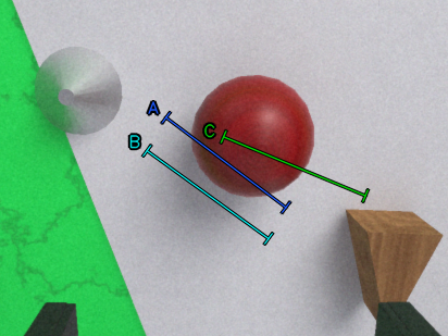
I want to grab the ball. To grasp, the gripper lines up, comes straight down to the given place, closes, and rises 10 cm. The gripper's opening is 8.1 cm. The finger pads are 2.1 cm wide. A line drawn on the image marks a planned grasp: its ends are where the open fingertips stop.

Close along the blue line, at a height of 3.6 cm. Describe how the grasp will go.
It's held firmly, and lifts cleanly.
